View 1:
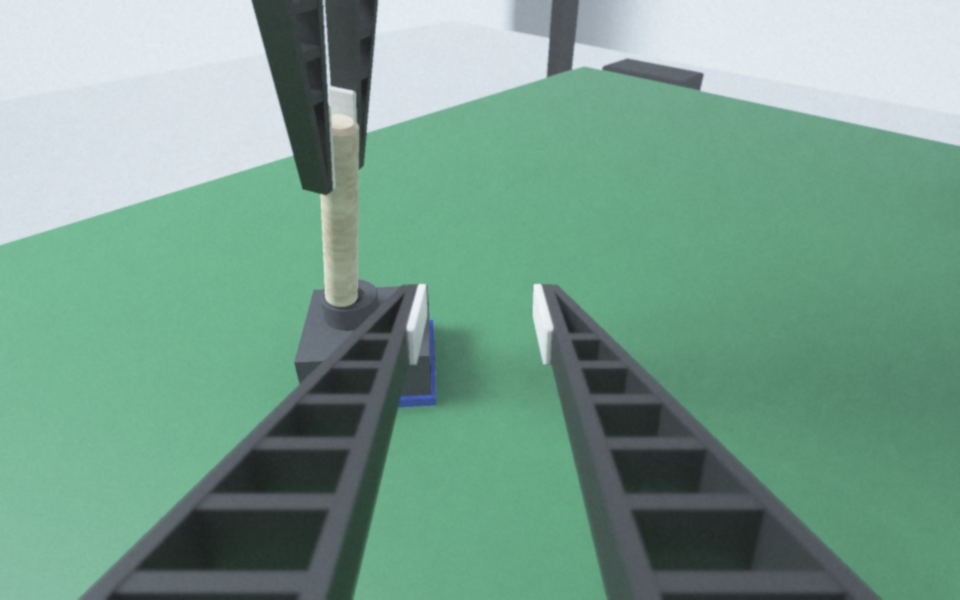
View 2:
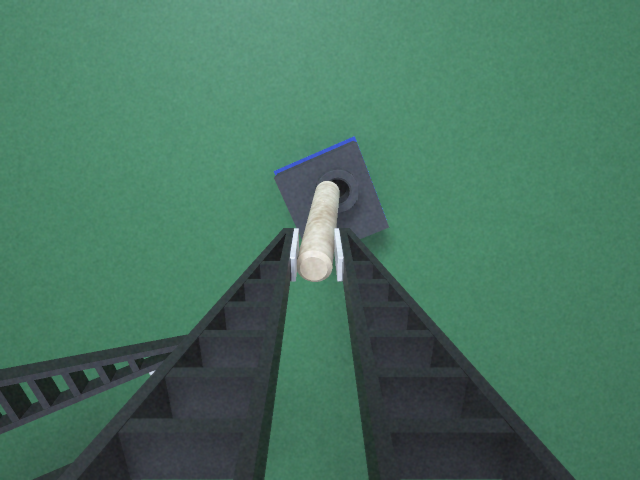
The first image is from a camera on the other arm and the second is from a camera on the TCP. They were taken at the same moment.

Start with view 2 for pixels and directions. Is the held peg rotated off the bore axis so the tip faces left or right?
Right
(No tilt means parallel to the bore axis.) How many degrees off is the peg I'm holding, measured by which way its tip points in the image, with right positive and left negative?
5°
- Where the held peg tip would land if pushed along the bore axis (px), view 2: (327, 191)
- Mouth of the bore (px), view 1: (349, 293)
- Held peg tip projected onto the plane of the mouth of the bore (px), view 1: (342, 300)
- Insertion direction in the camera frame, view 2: [0.00, -0.29, 0.96]
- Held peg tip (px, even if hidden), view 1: (341, 298)
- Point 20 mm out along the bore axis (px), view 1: (341, 242)
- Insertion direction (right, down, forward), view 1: [-0.01, 0.81, 0.58]
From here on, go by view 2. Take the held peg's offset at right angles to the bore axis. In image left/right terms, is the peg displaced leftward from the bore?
Yes
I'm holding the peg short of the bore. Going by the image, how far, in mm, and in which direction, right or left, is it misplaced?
4 mm, left
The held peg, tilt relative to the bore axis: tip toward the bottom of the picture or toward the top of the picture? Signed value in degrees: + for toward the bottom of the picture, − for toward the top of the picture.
-10
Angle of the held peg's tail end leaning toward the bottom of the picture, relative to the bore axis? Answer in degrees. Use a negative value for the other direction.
10
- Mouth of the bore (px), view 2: (337, 191)
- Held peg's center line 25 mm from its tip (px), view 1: (340, 239)
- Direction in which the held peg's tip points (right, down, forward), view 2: [0.09, -0.45, 0.89]
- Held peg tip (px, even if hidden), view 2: (327, 191)
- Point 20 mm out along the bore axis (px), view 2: (340, 200)
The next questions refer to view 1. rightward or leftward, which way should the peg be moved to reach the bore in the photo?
rightward
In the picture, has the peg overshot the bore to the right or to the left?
It has overshot to the left.
